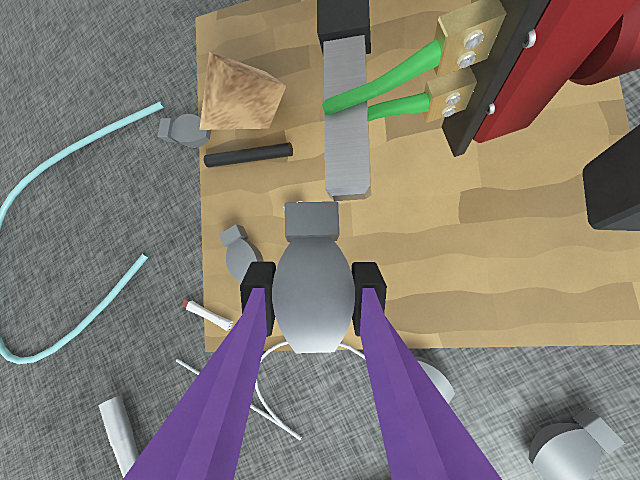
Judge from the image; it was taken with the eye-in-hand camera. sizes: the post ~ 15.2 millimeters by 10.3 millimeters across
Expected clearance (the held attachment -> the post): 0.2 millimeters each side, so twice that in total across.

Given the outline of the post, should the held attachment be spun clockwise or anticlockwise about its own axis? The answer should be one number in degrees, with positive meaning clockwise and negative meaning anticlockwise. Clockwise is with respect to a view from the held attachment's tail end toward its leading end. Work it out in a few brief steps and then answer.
Across its leading end, its midline runs from (286, 207) to (337, 206)
Matched to the post, that would run from (287, 209) to (336, 205)
So it's rolled about 13° clockwise
Answer: -13
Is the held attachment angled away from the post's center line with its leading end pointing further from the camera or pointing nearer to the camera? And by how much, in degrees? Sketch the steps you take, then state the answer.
If it were straight, the held attachment would be seen about 73° from end-on
It's seen about 74° from end-on
Its tail end leans 74 - 73 = 1° further from the camera, so its leading end points nearer to the camera
Answer: Nearer, 1°
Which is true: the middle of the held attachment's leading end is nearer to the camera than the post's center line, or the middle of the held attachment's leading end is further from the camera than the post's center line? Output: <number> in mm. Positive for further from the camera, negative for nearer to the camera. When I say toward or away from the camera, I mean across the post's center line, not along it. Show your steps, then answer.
Leading end at (311, 207), post at (349, 197)
Gap along the axis ≈ 0.5 mm
Pushed straight on, it lands at (311, 206)
Its miss has a component of 7.8 px further from the camera
Scale that way ≈ 0.83 px/mm
Offset = 7.8 / 0.83 = 9.4 mm
Answer: 9.4
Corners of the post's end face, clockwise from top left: (331, 195), (364, 193), (365, 199), (334, 201)
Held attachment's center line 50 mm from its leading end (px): (314, 344)
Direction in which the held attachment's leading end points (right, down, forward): [-0.03, -0.99, 0.17]
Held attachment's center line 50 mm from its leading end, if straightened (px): (311, 344)
